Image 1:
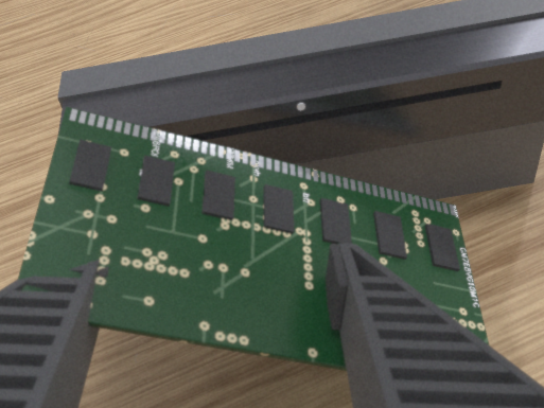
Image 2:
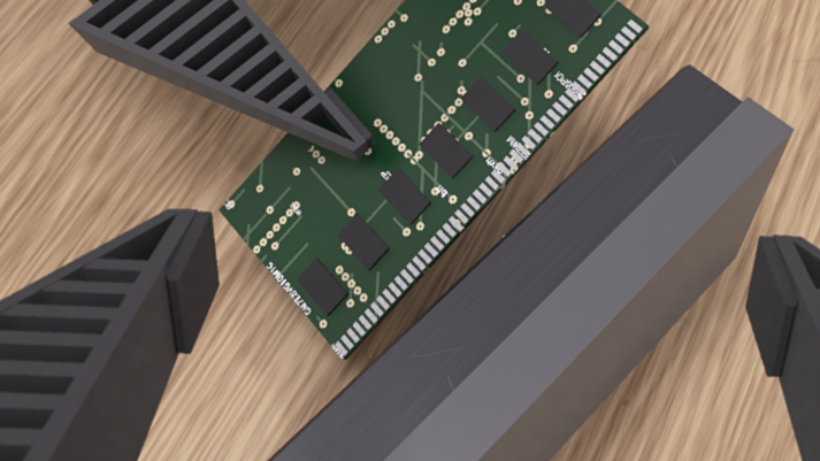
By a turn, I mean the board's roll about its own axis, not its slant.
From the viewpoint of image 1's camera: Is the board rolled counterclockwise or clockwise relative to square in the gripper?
clockwise
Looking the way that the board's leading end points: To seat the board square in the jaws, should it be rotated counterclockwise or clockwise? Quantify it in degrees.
counterclockwise, 15.7°
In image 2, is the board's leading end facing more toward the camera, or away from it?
toward
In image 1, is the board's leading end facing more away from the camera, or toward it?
away
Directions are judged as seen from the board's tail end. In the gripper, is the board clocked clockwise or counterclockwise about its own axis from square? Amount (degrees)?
clockwise, 15.7°
